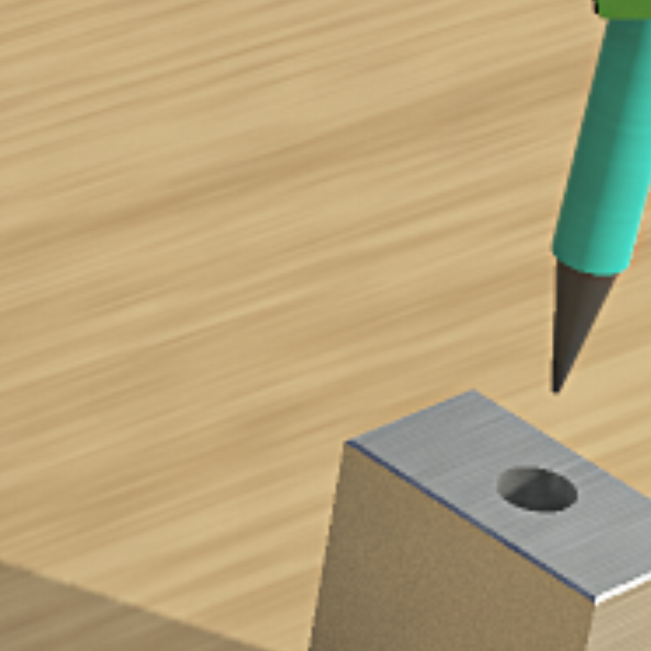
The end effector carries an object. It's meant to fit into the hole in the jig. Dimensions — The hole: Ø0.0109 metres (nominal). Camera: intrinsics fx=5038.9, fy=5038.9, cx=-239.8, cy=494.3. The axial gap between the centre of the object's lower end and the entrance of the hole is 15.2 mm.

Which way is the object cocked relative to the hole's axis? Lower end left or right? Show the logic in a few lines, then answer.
Lower end at (555, 392)
50 mm back along its center line: (641, 51)
If it were straight, that would be at (623, 47)
The difference has a component of 19.2 px right
At about 8.22 px/mm, that's 19.2 / 8.22 = 2.3 mm
Its back end leans asin(2.3 / 50) = 3° that way, so its lower end points left
So: left
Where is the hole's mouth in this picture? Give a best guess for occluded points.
(536, 489)
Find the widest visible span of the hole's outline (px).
84
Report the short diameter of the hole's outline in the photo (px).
43
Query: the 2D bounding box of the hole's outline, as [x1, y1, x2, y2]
[494, 466, 577, 512]
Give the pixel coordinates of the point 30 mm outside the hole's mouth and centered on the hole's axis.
(574, 291)
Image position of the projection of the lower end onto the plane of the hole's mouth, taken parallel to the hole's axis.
(535, 490)
